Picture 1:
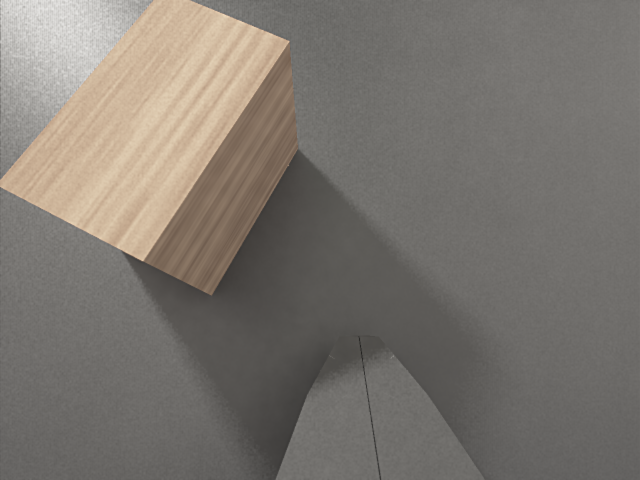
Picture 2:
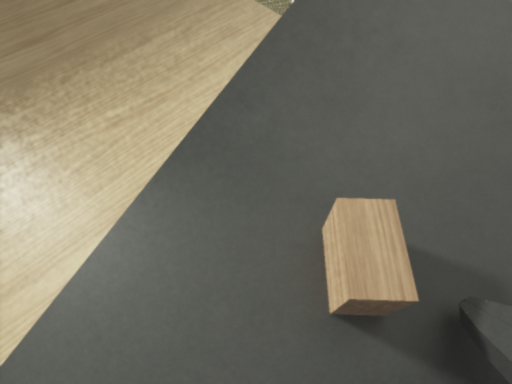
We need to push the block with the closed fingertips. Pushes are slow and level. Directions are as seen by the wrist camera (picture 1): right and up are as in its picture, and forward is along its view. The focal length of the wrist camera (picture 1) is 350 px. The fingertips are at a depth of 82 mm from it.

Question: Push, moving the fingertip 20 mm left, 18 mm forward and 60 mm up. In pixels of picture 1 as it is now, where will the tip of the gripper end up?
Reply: (281, 121)

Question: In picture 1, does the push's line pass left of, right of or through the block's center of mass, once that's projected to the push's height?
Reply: Right of it

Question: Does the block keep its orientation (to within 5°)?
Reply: No

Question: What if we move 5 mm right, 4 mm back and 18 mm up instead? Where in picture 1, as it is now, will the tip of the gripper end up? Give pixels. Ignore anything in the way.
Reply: (379, 277)

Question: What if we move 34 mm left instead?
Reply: (213, 350)

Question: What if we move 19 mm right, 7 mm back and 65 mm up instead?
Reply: (448, 58)
